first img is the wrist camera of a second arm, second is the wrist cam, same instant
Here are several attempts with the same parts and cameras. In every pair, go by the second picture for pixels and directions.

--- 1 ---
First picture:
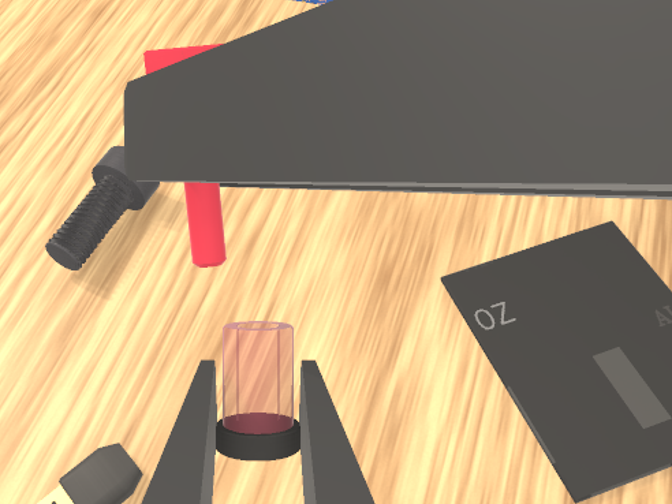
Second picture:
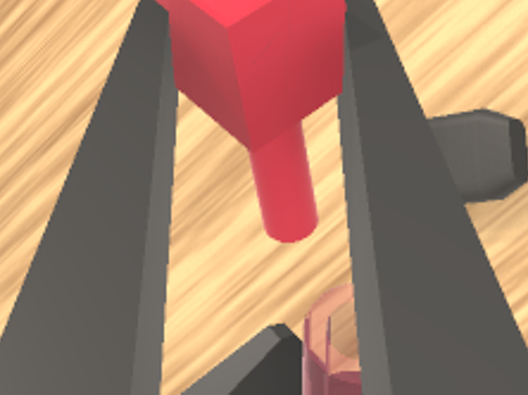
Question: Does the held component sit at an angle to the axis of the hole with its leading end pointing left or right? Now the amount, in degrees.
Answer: Right, 7.9°

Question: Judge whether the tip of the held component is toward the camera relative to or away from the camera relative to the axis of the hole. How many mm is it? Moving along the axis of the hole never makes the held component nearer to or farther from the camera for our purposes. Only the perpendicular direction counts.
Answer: Away, 5 mm

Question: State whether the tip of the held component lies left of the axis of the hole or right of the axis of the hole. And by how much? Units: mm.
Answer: Left, 9 mm

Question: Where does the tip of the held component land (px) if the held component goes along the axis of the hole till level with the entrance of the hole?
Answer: (291, 293)

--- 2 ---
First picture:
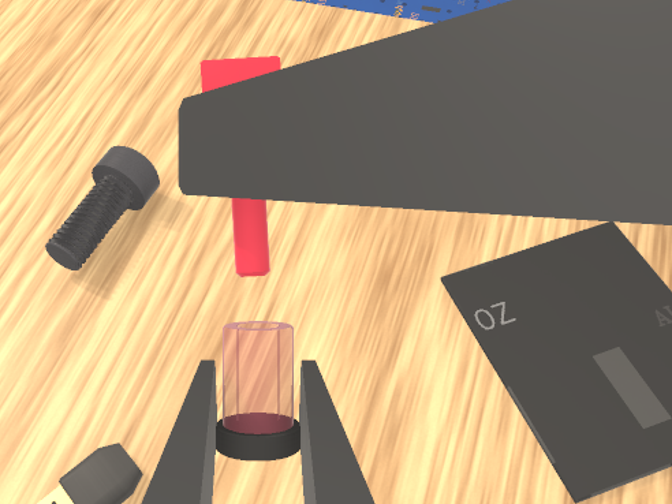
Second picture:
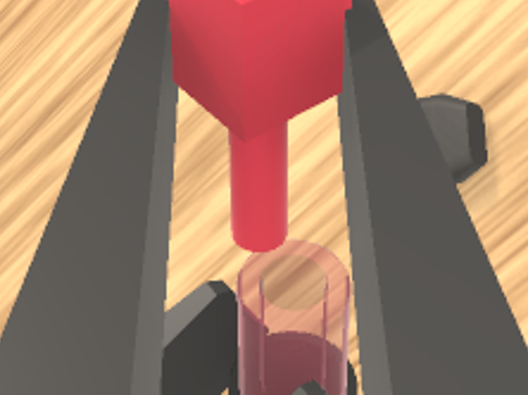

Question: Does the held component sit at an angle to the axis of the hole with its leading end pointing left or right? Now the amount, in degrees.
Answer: Right, 0.2°

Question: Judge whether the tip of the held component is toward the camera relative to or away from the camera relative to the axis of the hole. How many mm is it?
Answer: Toward, 2 mm

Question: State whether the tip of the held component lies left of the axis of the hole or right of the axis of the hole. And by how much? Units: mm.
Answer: Left, 4 mm

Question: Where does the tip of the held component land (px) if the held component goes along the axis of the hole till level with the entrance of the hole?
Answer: (260, 295)
